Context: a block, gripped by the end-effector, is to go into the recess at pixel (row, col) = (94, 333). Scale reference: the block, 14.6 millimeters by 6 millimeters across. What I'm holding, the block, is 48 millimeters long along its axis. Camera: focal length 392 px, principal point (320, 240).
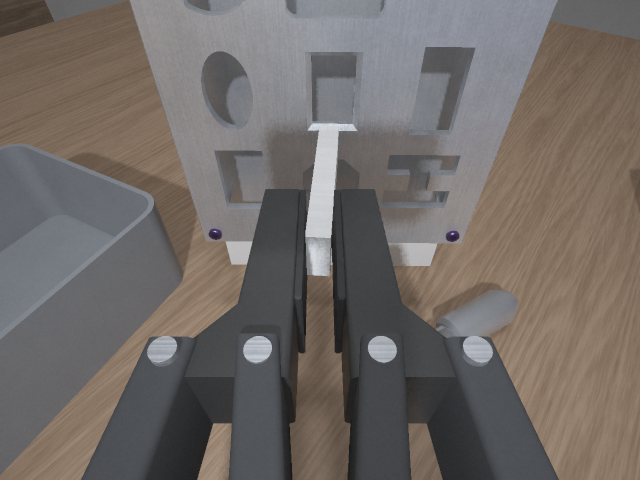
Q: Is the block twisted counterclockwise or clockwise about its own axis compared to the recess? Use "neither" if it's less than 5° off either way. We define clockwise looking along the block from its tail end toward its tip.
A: neither

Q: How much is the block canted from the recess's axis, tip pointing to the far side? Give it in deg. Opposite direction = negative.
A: 0

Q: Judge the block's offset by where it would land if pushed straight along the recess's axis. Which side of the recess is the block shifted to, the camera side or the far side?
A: The far side, 15.2 mm.

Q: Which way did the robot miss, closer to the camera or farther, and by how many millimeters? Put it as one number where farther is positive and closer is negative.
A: +15.2 mm

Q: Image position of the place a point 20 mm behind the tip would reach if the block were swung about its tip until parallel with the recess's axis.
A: (329, 184)

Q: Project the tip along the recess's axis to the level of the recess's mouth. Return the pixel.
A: (328, 138)

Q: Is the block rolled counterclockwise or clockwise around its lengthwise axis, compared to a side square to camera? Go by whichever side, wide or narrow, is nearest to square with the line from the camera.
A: counterclockwise

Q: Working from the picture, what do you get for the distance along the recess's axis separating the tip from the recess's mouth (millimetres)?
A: 3.8

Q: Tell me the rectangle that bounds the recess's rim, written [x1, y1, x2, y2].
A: [310, 57, 357, 126]

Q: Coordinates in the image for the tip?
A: (329, 144)
